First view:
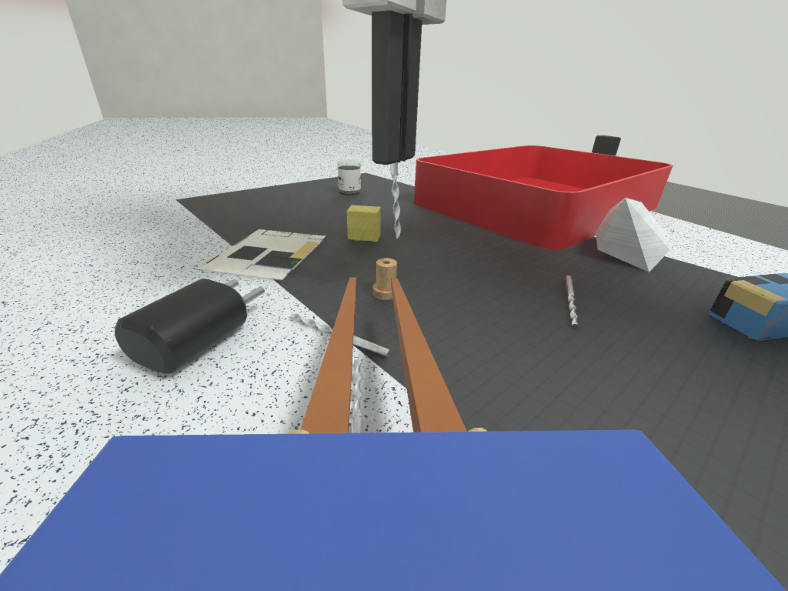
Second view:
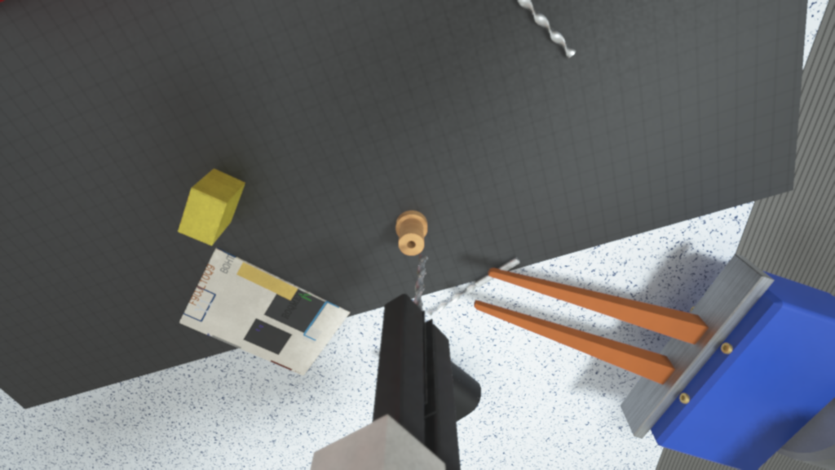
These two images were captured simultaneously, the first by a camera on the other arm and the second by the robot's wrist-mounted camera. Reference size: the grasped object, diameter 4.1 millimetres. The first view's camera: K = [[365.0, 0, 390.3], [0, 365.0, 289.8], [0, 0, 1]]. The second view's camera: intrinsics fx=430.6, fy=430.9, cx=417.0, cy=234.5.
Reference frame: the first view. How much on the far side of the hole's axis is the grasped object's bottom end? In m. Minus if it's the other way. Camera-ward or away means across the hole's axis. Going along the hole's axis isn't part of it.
-0.004
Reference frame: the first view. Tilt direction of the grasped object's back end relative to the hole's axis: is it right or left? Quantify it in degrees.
left, 5.0 deg
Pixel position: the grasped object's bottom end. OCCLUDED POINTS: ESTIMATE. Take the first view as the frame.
[397, 237]
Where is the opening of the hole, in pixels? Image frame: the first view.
[386, 262]
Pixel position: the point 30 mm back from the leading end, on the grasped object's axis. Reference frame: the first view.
[394, 182]
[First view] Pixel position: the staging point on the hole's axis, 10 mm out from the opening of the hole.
[387, 246]
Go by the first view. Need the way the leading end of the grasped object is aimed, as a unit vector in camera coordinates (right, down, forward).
[0.06, 0.89, 0.44]
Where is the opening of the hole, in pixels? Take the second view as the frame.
[411, 244]
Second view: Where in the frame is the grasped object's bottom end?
[423, 256]
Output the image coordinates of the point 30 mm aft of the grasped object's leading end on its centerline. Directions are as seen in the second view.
[418, 301]
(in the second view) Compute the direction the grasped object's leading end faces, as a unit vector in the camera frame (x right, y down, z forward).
[0.07, -0.54, 0.84]
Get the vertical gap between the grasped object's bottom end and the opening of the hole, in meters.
0.018 m
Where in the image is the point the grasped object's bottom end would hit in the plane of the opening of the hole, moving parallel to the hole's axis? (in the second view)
[422, 236]
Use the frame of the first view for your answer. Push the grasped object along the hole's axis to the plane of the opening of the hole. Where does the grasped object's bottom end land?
[396, 265]
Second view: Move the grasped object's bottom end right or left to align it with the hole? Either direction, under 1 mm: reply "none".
left
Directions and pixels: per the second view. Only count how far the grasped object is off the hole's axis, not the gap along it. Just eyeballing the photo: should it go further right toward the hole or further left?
It should go further left.
